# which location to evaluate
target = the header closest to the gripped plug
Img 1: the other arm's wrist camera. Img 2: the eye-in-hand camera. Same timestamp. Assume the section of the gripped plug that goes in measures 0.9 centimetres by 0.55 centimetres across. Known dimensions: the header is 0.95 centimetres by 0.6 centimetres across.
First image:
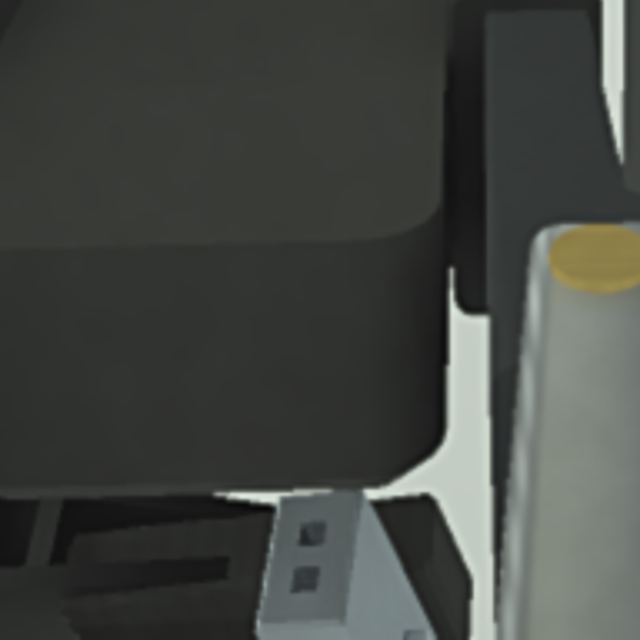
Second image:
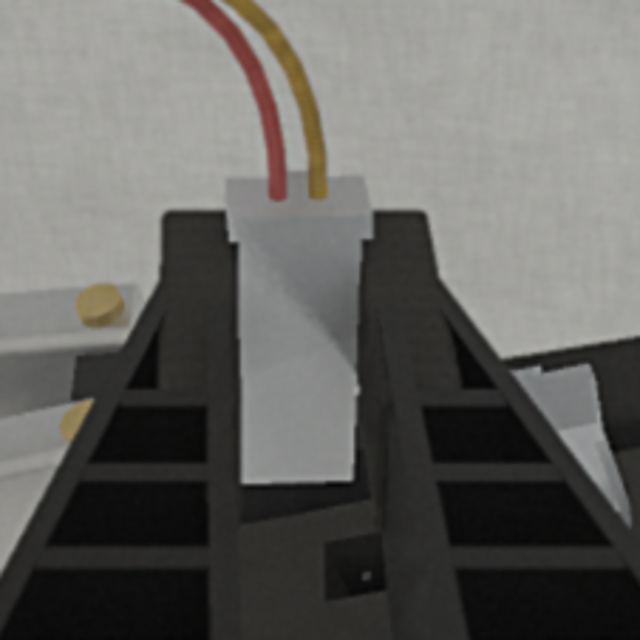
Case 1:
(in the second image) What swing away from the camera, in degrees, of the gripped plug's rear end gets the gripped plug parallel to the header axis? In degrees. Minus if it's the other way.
-6
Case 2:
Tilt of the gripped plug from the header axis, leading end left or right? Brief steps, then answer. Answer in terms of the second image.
Leading end at (292, 463)
20 mm back along its center line: (297, 243)
If it were straight, that would be at (206, 289)
The difference has a component of 102.4 px right
At about 13.41 px/mm, that's 102.4 / 13.41 = 7.6 mm
Its rear end leans asin(7.6 / 20) = 22° that way, so its leading end points left
Answer: left
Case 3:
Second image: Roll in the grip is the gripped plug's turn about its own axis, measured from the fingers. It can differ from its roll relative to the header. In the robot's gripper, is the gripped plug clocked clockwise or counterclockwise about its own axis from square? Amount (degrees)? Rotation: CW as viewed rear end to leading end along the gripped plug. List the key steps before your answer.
Across its leading end, its midline runs from (235, 464) to (348, 461)
Square in the fingers, that would run from (235, 463) to (348, 463)
So it's rolled about 2° counterclockwise
Answer: counterclockwise, 2°
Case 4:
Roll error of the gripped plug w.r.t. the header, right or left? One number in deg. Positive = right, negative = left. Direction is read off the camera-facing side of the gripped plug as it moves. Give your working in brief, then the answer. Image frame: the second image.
Across its leading end, its midline runs from (235, 464) to (348, 461)
Matched to the header, that would run from (235, 460) to (349, 466)
So it's rolled about 7° right
Answer: 7
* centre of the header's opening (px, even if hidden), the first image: (305, 328)
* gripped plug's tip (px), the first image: (309, 556)
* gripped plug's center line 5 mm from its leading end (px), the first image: (333, 601)
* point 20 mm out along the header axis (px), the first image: (320, 608)
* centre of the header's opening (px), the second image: (378, 561)
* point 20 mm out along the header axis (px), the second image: (302, 402)
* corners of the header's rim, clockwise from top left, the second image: (323, 542), (433, 521), (436, 581), (323, 602)
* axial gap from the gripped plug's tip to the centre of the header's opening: 13.8 mm
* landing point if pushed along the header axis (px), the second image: (344, 570)
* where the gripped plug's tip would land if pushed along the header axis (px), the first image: (297, 356)
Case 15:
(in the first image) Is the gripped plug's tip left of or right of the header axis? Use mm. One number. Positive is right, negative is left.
-0.5
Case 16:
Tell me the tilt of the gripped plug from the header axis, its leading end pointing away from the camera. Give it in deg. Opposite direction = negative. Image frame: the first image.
-18
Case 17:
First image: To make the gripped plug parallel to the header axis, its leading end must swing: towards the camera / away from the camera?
away
